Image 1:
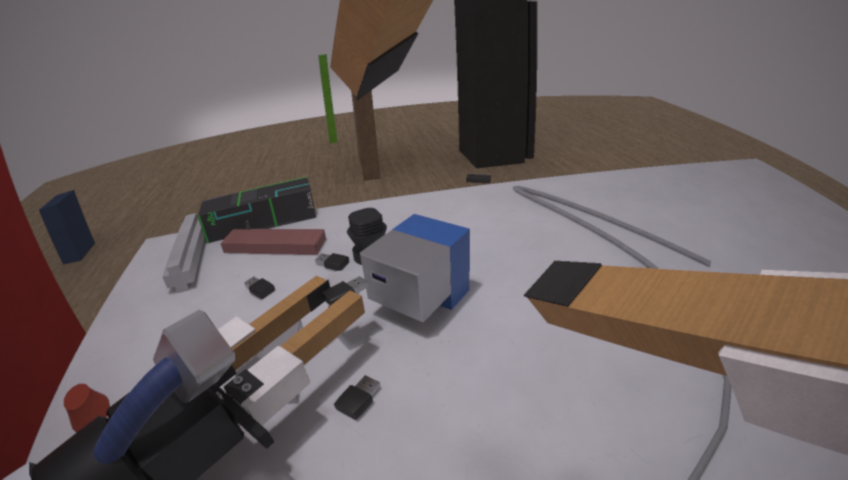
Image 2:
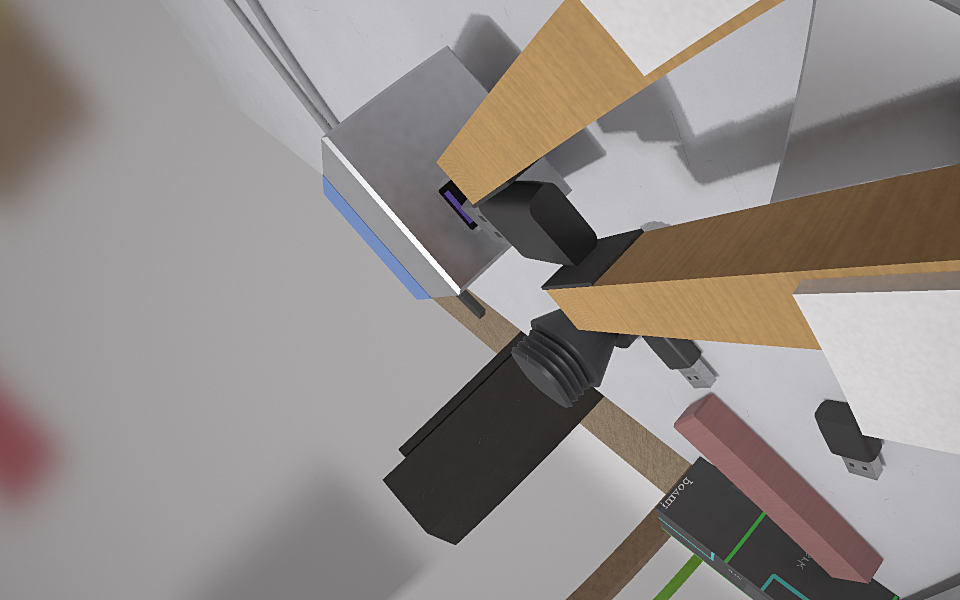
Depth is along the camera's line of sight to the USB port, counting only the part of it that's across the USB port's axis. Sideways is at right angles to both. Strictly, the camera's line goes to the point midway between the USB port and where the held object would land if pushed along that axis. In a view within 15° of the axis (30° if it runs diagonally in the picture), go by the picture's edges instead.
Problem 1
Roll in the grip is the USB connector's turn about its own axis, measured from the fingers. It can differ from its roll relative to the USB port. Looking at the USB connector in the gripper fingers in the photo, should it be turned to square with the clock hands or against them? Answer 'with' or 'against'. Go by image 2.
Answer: with
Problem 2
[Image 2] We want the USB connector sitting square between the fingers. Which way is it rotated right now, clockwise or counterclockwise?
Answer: Right now it's rotated counterclockwise, by 10.4°.
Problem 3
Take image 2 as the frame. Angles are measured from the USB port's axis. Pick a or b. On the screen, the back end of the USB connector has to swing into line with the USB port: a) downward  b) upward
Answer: b
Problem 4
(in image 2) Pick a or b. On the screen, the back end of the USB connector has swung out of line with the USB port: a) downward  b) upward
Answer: a
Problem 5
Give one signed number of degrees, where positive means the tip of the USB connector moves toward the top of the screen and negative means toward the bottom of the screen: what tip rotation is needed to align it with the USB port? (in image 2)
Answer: -10.6
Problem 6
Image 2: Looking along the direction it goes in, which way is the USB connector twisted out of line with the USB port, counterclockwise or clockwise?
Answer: It's twisted 9.9° counterclockwise out of line.
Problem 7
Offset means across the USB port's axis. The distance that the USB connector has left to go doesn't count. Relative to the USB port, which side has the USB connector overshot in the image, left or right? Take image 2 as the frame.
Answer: Right
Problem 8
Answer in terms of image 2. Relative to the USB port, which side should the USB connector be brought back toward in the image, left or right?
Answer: Left
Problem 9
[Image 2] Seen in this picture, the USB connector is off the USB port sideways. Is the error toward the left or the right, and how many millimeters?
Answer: Toward the right, 2.6 mm
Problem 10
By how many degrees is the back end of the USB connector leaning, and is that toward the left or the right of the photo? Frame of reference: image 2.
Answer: 14.1°, toward the right.
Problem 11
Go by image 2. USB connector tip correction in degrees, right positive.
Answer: 14.1
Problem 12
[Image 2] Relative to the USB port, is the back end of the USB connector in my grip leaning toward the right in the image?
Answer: Yes
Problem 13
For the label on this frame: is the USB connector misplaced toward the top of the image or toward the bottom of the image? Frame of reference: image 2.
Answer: Bottom
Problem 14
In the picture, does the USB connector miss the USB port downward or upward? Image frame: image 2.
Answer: It misses downward in the picture.
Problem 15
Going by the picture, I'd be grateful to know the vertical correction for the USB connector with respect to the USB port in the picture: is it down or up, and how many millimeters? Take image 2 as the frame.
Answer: Up, 4.7 mm
